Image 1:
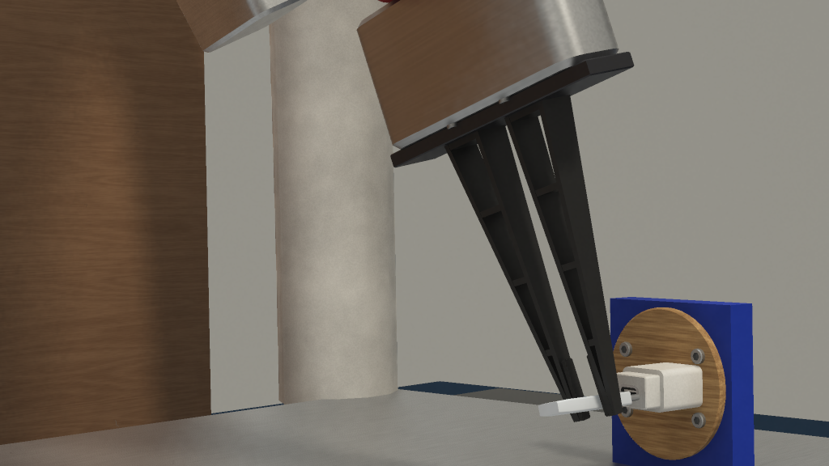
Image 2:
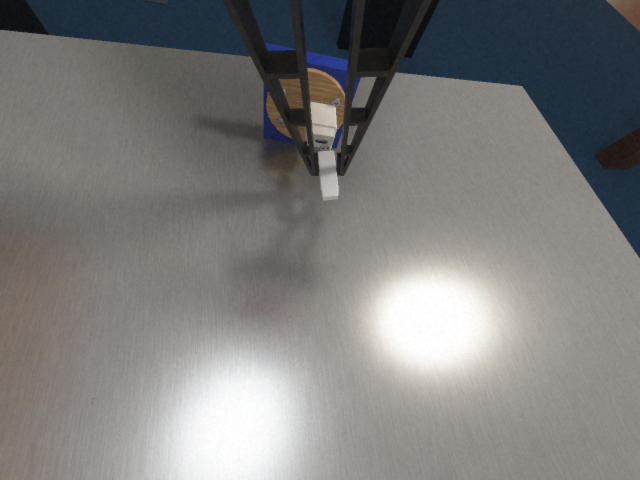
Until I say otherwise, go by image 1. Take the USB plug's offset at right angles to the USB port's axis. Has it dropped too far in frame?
Yes

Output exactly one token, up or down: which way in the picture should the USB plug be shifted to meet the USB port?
up

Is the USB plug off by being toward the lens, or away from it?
Toward the lens, 3.4 mm.

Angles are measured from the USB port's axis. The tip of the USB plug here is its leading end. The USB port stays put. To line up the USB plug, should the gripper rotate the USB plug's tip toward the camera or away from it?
Rotate the tip 3° toward the camera.

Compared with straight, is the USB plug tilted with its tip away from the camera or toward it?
It's tilted with its tip away from the camera.

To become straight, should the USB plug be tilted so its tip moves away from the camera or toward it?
It should be tilted so its tip moves toward the camera.

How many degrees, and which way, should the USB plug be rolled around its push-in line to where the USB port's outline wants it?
13° clockwise.
